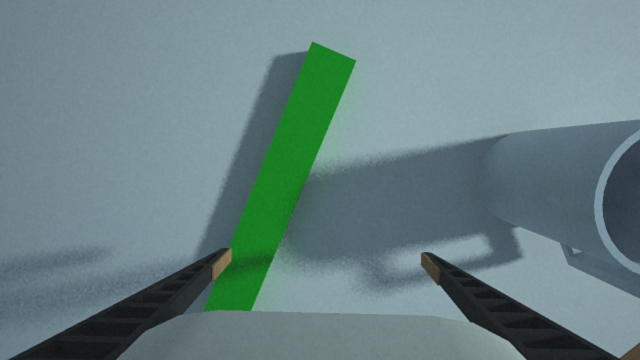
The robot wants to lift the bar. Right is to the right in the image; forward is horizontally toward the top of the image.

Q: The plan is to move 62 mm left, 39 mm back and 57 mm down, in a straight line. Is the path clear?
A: Yes

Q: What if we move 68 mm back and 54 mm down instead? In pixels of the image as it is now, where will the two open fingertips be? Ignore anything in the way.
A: (257, 315) and (395, 318)

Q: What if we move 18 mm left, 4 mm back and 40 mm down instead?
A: (224, 239) and (375, 242)

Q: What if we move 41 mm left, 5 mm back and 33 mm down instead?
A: (187, 243) and (342, 246)
